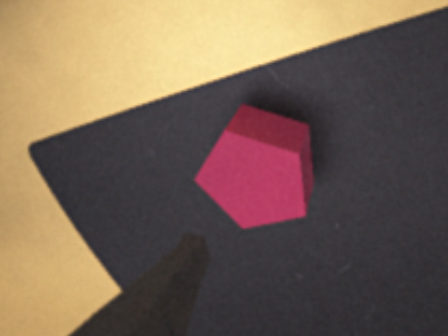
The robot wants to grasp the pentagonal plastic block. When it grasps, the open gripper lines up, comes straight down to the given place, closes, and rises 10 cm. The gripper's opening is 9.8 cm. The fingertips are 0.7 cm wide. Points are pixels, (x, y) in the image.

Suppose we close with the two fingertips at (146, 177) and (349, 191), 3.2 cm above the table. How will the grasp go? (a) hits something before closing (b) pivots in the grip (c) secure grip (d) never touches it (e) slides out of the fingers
d
